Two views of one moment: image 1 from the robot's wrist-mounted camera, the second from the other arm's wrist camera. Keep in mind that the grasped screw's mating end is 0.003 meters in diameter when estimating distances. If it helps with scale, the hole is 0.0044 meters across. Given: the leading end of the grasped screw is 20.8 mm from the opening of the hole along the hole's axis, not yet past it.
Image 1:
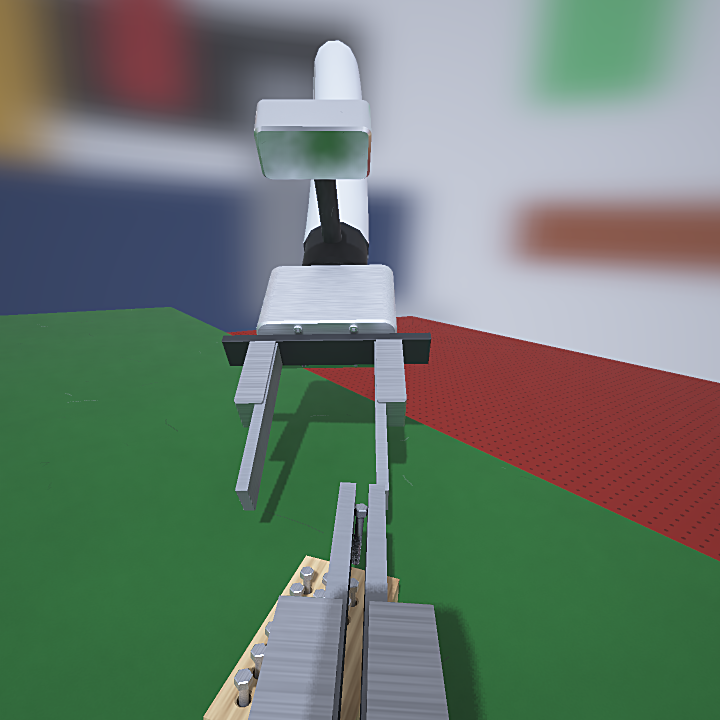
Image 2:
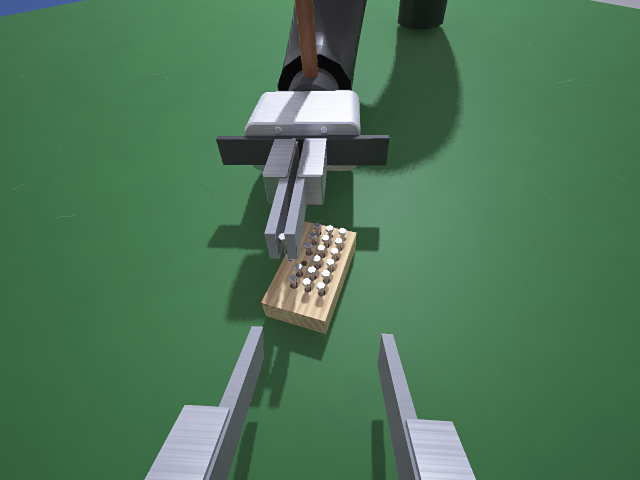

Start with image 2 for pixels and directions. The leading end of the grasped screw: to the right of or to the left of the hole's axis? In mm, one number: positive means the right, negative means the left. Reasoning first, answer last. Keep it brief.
Tip at [289, 260], hole at [304, 262]
Gap along the axis ≈ 20.8 mm
Pushed straight in, it lands at [293, 279]
Its miss has a component of 13.3 px to the left
Scale that way ≈ 1.53 px/mm
Offset = 13.3 / 1.53 = 8.7 mm
=> -8.7
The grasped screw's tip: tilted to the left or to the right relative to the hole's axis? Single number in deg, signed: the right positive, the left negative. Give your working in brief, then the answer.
Tip at [289, 260]
20 mm back along its center line: [283, 239]
If it were straight, that would be at [285, 238]
The difference has a component of 2.2 px to the left
At about 1.84 px/mm, that's 2.2 / 1.84 = 1.2 mm
Its tail end leans asin(1.2 / 20) = 3° that way, so its tip points to the right
=> 3
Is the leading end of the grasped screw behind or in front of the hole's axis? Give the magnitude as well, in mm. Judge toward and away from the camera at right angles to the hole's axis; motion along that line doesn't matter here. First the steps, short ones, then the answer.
Image 2: tip at [289, 260], hole at [304, 262]
Image 1: tip at [355, 562], hole at [334, 640]
Let g be the gap along the axis, d the offset away from image 2's camera, and s the offset to the right in image 2
s ≈ -8.7 mm
In image 2 it looks 2.8 mm out along the axis: 0.6 g + 0.8 d + 0.03 s = 2.8
In image 1 it looks 23.9 mm out along the axis: 0.68 g - 0.72 d - 0.13 s = 23.9
Solving: g = 20.9 mm, d = -11.9 mm
=> 11.9 mm in front
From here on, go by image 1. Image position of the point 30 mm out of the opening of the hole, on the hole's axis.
[337, 566]
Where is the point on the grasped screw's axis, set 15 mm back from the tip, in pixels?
[359, 525]
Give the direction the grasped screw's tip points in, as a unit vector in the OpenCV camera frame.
[-0.10, 0.97, 0.23]
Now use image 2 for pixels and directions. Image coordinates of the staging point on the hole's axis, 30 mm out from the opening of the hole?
[300, 233]
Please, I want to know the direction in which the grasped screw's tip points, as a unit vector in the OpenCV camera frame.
[0.10, 0.62, 0.78]
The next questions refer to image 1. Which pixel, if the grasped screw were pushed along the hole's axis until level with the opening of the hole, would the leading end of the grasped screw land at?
[352, 610]
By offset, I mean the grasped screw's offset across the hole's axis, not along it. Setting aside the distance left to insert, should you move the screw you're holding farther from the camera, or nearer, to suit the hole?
Nearer
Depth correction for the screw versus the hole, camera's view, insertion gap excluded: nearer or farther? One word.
nearer
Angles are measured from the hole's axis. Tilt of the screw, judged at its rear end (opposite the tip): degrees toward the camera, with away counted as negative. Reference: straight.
-2°
